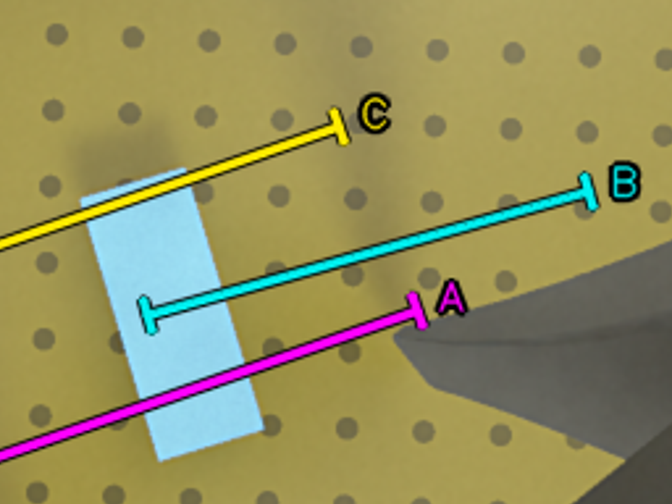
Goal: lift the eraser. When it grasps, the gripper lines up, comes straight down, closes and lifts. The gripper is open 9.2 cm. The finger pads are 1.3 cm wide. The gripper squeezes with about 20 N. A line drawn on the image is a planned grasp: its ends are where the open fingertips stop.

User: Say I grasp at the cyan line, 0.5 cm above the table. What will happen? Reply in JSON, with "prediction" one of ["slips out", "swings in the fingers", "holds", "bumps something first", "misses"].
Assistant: {"prediction": "bumps something first"}
